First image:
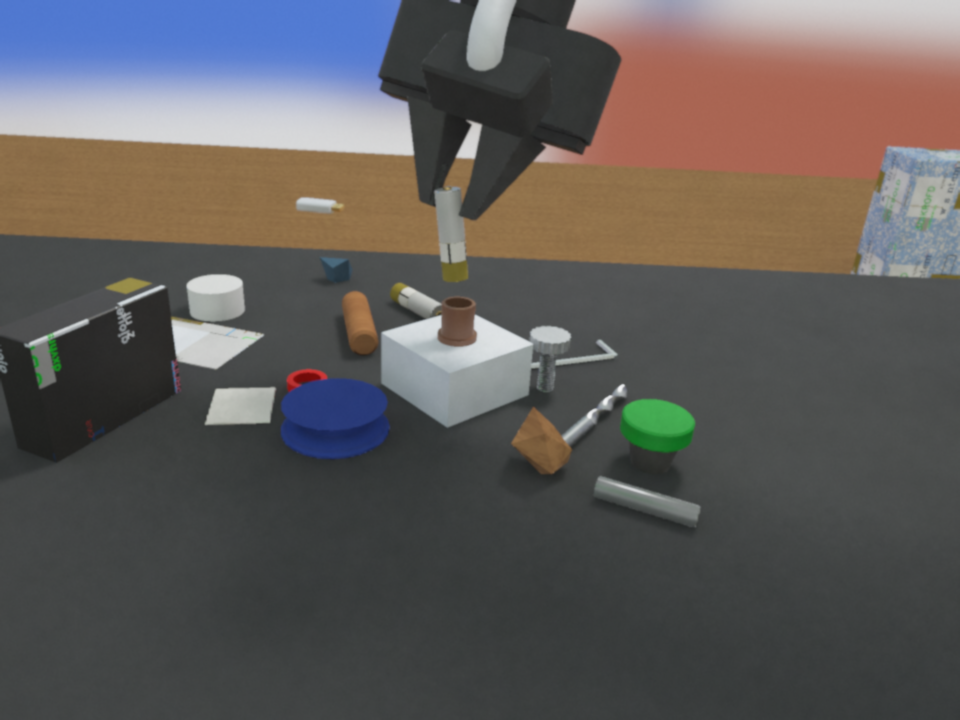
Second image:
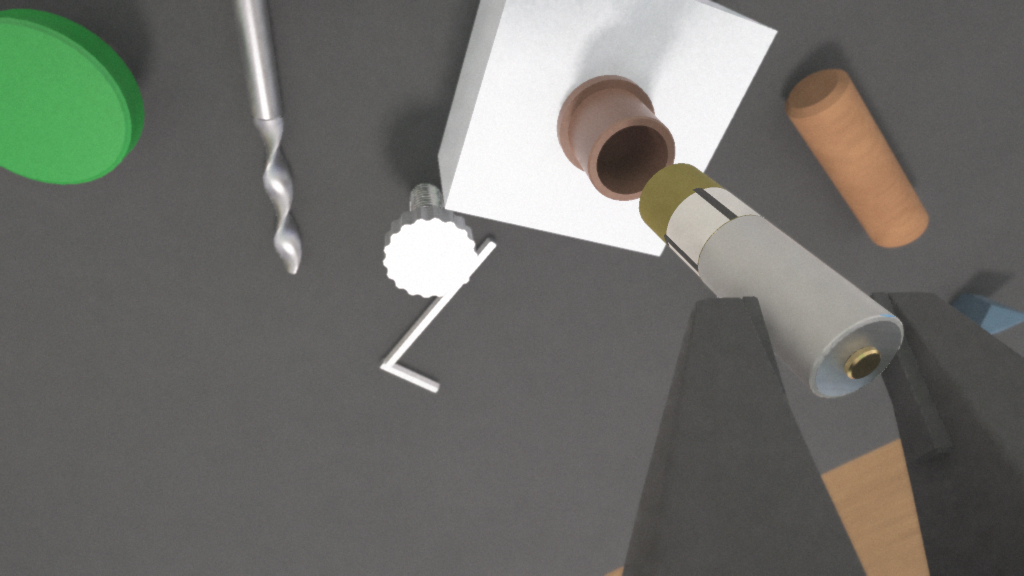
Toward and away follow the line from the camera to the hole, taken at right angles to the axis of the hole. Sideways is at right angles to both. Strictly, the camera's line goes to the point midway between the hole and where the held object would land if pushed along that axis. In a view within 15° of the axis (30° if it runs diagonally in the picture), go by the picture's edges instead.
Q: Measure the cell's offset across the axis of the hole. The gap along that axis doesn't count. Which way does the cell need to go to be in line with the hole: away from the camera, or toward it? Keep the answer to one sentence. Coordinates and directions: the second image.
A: It needs to go toward the camera.
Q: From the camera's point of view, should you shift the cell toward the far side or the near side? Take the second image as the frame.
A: The near side
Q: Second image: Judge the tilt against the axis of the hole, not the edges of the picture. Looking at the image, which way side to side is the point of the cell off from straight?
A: Left
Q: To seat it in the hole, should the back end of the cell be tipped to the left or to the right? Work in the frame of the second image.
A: left
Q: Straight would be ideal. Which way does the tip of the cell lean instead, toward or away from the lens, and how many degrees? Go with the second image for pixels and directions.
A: Toward the lens, 6°
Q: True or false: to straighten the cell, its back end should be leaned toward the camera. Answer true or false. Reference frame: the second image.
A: true
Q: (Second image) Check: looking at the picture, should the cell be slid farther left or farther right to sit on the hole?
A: Farther left
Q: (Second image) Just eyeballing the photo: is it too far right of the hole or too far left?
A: It's too far right.
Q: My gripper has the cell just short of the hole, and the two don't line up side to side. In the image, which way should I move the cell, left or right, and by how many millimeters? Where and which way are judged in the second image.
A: Left, 1.6 mm
